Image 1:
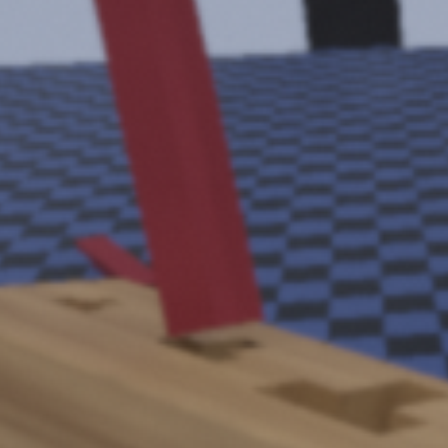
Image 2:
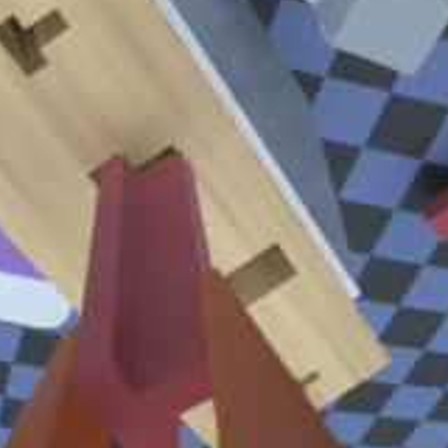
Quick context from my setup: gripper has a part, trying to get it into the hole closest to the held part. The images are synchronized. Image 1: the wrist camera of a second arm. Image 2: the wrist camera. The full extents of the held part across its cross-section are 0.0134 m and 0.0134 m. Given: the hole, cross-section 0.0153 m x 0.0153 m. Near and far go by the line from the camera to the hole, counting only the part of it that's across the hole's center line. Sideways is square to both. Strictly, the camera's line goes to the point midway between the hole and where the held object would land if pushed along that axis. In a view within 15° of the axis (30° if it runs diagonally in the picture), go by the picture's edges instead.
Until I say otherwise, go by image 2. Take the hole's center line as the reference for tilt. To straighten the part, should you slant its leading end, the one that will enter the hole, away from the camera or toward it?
toward
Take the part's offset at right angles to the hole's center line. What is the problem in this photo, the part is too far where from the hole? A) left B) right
B
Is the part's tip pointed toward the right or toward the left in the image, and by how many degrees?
Toward the right, 6°
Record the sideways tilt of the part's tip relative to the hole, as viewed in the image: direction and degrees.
Right, 6°
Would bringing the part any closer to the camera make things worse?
Yes
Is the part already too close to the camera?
Yes
